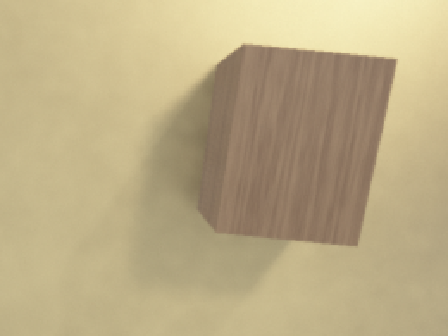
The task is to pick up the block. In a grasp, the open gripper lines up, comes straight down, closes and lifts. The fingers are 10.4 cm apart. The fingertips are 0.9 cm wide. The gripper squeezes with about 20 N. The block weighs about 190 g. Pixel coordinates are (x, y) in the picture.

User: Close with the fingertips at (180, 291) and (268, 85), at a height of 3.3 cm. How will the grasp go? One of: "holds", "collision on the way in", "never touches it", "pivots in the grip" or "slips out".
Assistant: collision on the way in
